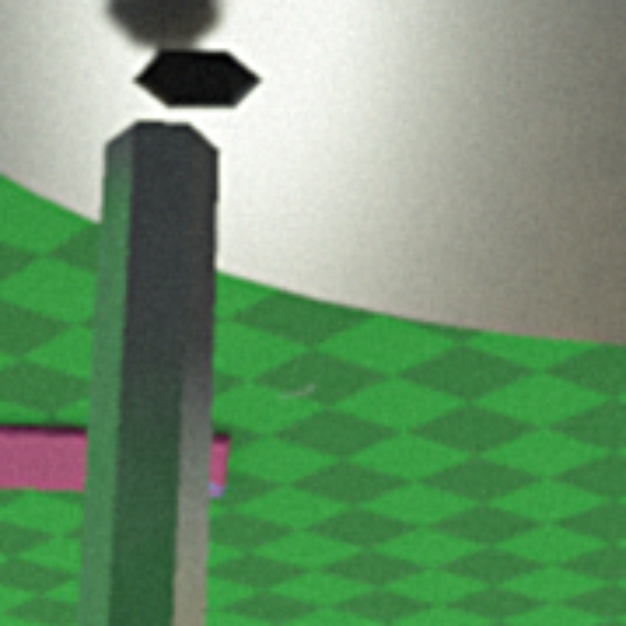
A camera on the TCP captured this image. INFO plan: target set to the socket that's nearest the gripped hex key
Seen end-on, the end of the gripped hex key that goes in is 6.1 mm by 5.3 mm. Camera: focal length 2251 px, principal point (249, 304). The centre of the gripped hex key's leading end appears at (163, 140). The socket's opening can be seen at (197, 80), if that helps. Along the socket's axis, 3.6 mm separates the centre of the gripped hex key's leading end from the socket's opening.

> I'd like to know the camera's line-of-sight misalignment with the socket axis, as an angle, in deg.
59

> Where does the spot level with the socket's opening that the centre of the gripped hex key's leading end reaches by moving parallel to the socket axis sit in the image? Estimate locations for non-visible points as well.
(166, 80)

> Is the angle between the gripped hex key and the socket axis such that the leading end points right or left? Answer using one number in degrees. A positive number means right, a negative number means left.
0

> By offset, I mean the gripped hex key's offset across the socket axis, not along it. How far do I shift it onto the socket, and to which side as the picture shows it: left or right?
1.7 mm to the right

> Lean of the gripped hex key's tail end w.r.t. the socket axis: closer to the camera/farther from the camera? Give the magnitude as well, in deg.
2 deg farther

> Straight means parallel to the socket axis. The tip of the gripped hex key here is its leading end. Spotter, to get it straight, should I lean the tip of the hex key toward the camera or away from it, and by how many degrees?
Away from the camera, 2°

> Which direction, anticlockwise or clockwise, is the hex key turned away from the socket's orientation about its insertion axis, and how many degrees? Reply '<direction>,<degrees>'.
clockwise,6

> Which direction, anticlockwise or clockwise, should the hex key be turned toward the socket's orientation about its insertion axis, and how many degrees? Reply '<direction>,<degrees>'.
anticlockwise,6
